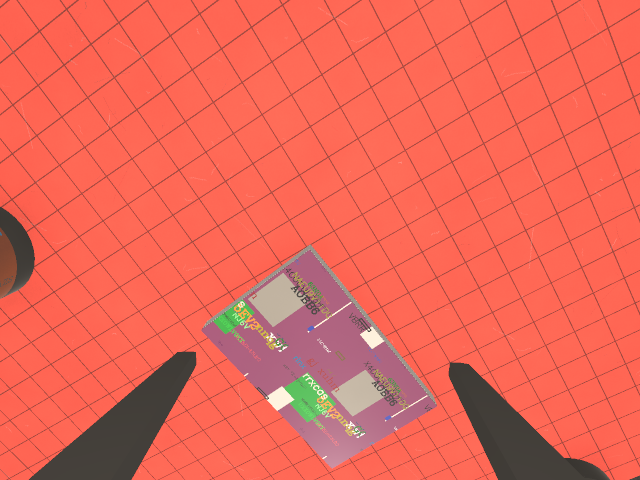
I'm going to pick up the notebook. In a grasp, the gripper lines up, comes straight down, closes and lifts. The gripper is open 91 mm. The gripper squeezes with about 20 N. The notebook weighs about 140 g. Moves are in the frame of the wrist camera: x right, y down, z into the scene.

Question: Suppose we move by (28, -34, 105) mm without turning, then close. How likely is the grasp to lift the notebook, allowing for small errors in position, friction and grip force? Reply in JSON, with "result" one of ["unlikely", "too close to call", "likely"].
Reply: {"result": "unlikely"}

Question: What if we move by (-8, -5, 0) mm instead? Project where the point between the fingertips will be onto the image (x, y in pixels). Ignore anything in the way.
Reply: (300, 348)

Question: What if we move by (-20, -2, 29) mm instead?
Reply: (275, 336)

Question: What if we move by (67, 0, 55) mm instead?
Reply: (453, 326)

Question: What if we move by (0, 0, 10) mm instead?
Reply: (321, 354)
